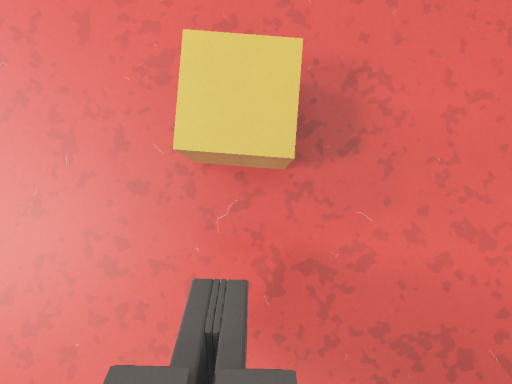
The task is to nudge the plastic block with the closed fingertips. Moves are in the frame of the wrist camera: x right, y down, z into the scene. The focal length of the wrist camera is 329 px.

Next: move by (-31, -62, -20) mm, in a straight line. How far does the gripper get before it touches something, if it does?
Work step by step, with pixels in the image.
Path of the gripper's tip: (221, 306) to (96, 96)
Height above the table: 31 mm to 53 mm
Nothing is in the way.
Answer: All the way
